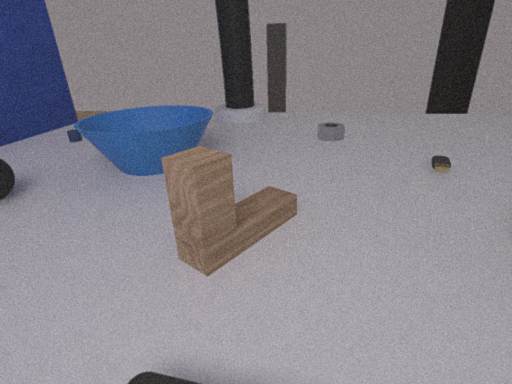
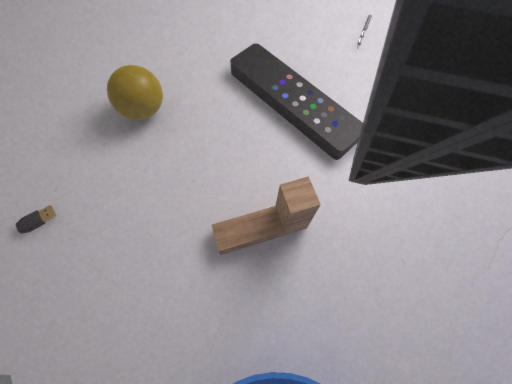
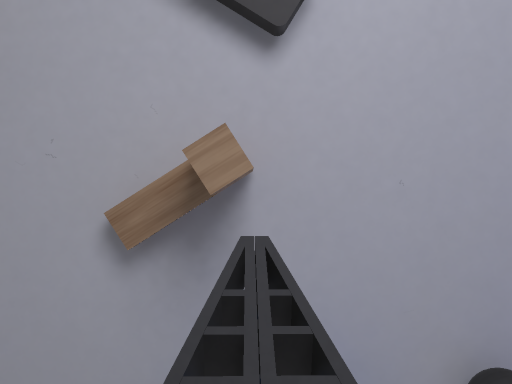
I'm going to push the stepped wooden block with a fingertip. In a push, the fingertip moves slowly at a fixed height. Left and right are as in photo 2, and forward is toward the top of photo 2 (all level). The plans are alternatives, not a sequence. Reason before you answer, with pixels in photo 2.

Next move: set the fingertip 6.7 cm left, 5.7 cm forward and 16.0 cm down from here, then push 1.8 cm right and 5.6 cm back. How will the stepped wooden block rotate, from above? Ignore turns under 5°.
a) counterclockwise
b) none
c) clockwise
Center of mass: (275, 217)
Path: (231, 195) to (248, 250)
Looking along the push, its line passes 3.3 cm right of the center of mass.
Pushing on the right turns it counterclockwise.
Answer: a

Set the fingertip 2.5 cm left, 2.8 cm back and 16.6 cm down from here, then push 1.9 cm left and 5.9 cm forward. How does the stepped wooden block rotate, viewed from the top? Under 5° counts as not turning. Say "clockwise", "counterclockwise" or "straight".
Center of mass: (275, 217)
Path: (274, 284) to (254, 222)
Looking along the push, its line passes 1.8 cm left of the center of mass.
Pushing on the left turns it clockwise.
Answer: clockwise

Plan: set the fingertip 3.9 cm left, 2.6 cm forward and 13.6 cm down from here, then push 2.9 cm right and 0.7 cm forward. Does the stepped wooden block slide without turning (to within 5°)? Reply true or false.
Center of mass: (275, 217)
Path: (260, 217) to (292, 210)
The line of the push goes through the center of mass.
That leaves almost no lever to turn it.
Answer: true

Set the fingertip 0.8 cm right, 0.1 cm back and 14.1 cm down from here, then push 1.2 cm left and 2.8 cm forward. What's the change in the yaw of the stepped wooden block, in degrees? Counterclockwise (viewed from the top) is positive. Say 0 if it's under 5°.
Center of mass: (275, 217)
Path: (314, 248) to (298, 217)
Looking along the push, its line passes 1.7 cm right of the center of mass.
Pushing on the right turns it counterclockwise.
Answer: 11

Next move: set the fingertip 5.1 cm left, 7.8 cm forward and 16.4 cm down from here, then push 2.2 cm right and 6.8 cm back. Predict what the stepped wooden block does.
Center of mass: (275, 217)
Path: (247, 178) to (269, 242)
Looking along the push, its line passes 1.1 cm right of the center of mass.
Pushing on the right turns it counterclockwise.
Answer: It slides, and turns counterclockwise by about 55° (seen from above).
